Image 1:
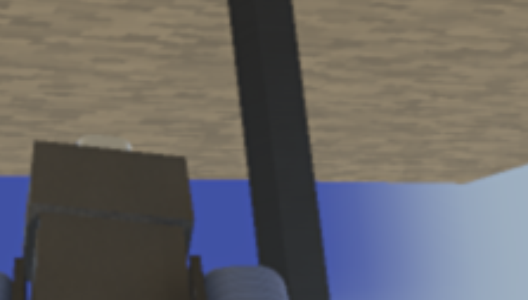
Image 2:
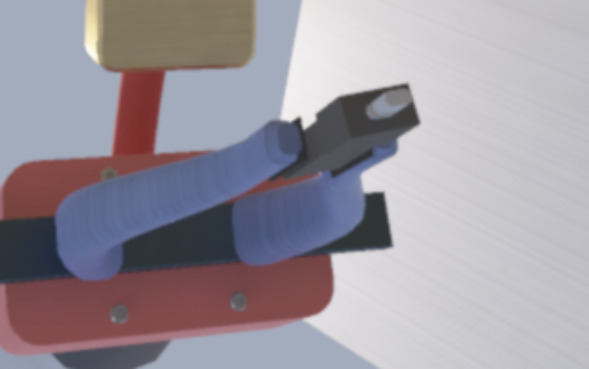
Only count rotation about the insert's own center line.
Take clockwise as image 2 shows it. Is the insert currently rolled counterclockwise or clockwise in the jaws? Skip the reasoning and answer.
Counterclockwise
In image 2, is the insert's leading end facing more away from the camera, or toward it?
Toward
